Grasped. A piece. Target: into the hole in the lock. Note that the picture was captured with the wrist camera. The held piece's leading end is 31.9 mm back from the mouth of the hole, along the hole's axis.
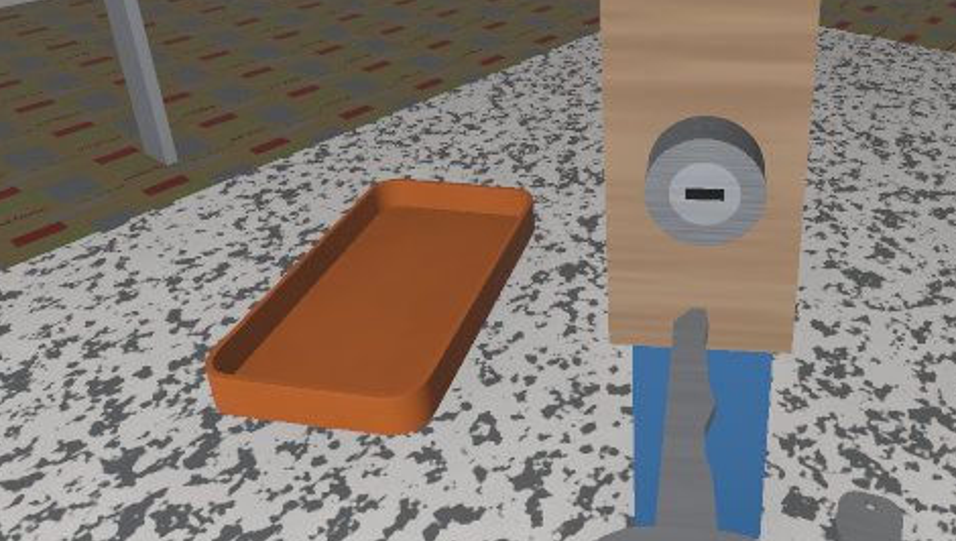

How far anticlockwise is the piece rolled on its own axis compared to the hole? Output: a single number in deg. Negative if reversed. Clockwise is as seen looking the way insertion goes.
0
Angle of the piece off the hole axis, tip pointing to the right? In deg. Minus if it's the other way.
0
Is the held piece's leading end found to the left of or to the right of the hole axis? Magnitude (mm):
0.1 mm left
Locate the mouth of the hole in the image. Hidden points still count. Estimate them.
[704, 194]
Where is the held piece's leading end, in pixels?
[698, 314]
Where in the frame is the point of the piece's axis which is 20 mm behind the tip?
[692, 428]
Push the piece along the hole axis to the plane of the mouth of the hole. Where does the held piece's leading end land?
[704, 194]
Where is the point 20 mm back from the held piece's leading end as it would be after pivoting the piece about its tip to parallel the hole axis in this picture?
[692, 428]
